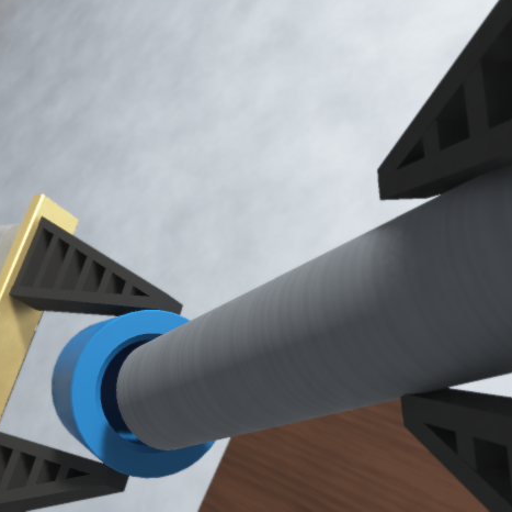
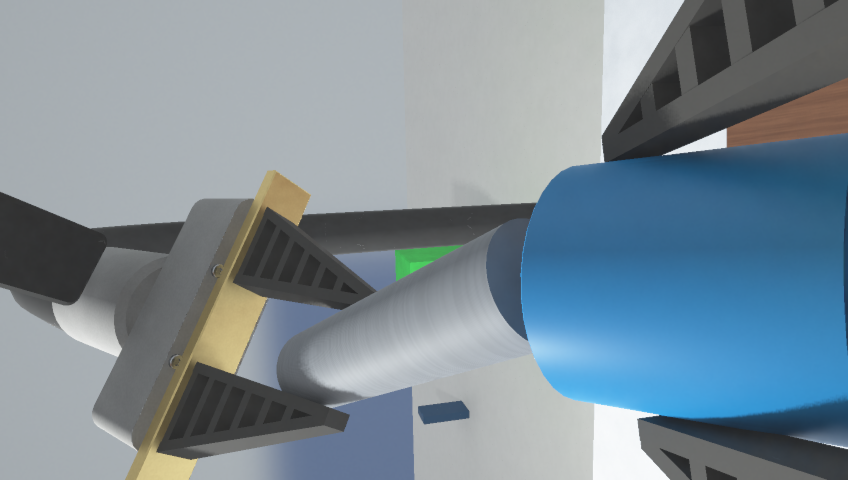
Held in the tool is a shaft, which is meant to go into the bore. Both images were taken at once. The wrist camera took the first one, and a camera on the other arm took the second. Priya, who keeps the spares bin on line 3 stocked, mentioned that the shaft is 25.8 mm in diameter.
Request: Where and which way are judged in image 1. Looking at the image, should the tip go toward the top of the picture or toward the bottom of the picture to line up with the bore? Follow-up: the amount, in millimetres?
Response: 0.0 mm
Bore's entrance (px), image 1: (153, 392)
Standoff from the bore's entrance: 10.3 mm
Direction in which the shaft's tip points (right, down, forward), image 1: [-0.51, 0.36, 0.78]
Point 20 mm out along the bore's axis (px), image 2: (497, 279)
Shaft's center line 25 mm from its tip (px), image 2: (461, 311)
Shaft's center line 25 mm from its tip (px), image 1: (224, 372)
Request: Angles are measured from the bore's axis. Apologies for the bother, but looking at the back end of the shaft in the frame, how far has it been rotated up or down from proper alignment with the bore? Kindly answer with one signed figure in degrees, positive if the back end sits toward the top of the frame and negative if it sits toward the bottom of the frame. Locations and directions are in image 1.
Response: +12.8°
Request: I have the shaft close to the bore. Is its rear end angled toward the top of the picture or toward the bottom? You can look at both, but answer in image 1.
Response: Top
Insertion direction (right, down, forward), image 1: [-0.26, 0.16, 0.95]
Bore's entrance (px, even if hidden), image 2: (586, 281)
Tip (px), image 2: (538, 280)
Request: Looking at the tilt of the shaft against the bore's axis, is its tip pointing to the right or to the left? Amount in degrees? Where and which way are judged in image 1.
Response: 15.7° left
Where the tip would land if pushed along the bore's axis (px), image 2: (586, 281)
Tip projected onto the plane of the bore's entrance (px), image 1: (154, 392)
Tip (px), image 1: (164, 394)
